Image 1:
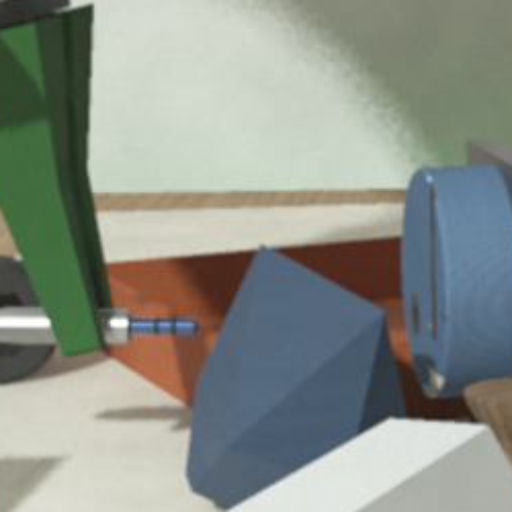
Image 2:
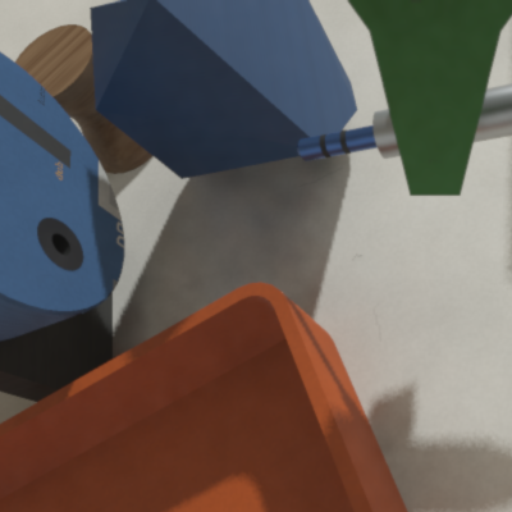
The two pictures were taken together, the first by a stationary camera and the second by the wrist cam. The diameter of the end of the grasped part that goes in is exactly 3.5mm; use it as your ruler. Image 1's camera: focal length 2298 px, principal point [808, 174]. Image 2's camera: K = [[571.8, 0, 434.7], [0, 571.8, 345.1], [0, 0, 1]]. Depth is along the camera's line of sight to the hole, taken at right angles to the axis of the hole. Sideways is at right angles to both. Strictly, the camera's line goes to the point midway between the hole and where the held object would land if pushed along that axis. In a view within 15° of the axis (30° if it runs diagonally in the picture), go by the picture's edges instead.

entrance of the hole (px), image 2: [61, 244]
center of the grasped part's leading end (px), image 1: [197, 326]
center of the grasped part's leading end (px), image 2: [300, 151]
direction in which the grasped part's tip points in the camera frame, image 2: [-0.96, 0.09, 0.25]
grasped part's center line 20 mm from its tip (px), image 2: [417, 128]
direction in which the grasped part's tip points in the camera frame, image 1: [0.99, 0.01, 0.13]
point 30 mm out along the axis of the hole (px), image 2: [212, 186]
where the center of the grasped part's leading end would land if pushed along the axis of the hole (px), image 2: [58, 242]
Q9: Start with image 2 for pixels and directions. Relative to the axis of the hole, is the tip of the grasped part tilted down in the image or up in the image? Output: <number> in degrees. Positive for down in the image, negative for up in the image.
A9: -8
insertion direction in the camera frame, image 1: [0.94, -0.04, 0.35]
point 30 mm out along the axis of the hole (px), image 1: [276, 323]
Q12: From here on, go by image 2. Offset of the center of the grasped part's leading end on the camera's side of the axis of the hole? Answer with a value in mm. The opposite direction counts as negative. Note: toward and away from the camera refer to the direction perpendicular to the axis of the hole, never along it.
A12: +0.4
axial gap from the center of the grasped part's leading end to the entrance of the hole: 46.5 mm
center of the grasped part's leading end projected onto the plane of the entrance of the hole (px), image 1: [415, 312]
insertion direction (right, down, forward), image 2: [-0.94, 0.30, 0.14]
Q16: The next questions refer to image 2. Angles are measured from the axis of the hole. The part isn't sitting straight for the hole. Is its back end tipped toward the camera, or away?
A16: Toward
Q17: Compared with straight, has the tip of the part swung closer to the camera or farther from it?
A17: farther
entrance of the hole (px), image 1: [415, 314]
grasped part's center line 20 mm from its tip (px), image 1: [100, 325]
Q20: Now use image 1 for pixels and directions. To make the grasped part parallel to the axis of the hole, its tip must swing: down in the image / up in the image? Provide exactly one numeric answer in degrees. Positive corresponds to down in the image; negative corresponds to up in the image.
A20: -4
